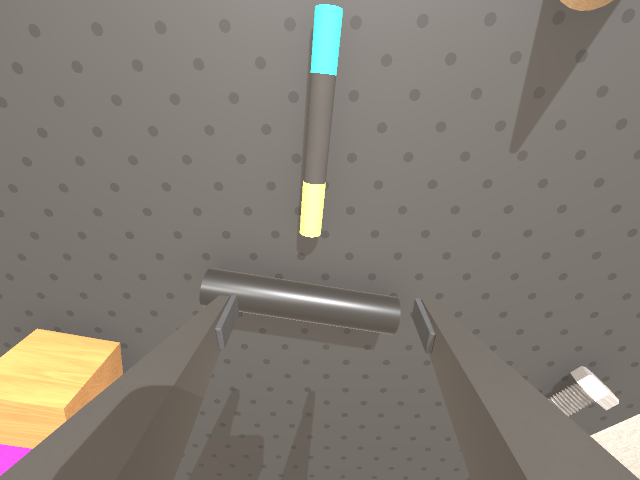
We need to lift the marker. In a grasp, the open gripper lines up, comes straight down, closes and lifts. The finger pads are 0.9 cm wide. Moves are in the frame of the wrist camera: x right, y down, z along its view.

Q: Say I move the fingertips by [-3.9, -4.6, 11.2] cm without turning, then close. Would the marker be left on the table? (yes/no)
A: yes
